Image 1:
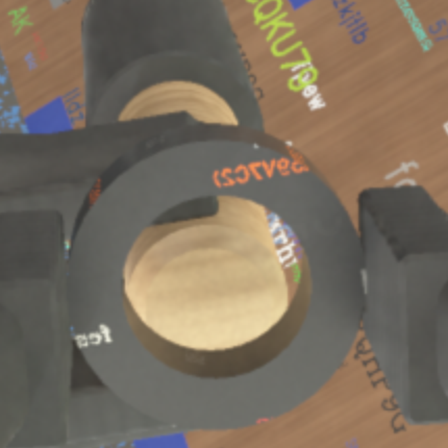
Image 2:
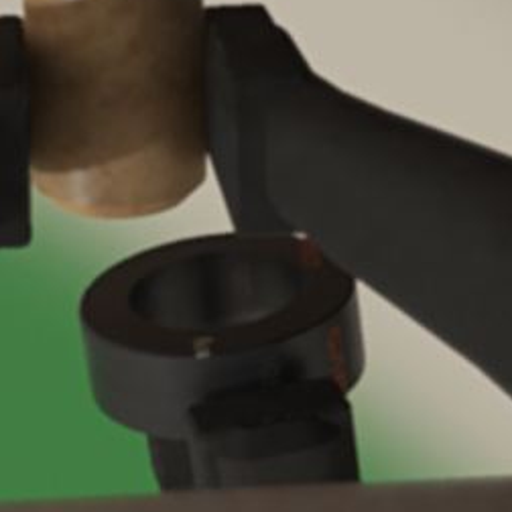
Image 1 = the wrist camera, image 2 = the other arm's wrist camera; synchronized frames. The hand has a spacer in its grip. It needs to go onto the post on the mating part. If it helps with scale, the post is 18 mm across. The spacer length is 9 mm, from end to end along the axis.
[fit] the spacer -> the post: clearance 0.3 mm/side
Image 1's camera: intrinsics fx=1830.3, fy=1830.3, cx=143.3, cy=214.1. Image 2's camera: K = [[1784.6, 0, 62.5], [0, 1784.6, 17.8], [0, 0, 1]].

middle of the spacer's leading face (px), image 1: (211, 263)
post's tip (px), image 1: (208, 307)
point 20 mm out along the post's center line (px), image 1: (223, 384)
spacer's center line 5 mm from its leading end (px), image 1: (214, 276)
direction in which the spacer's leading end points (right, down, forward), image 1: [-0.02, -0.23, 0.97]
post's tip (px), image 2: (119, 193)
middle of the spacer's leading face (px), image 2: (215, 288)
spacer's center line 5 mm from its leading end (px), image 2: (221, 331)
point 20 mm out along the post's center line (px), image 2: (125, 369)
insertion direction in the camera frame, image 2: [-0.04, -0.96, -0.27]
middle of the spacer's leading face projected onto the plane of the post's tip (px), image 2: (213, 185)
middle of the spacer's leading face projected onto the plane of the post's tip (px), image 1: (203, 224)
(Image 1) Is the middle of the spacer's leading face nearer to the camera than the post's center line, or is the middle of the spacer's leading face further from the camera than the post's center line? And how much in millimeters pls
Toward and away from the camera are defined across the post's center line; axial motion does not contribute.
nearer, 9.7 mm
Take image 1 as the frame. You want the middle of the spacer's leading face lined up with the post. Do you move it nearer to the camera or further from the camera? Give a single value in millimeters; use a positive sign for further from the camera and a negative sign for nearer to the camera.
9.7
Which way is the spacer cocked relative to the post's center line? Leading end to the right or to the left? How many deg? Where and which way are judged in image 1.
0 deg
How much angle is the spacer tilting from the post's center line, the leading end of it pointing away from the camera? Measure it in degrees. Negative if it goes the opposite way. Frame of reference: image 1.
7
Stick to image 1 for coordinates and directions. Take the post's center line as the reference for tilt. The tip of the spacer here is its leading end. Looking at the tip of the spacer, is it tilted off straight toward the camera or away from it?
Away
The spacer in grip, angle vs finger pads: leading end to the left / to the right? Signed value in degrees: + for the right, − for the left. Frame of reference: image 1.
0
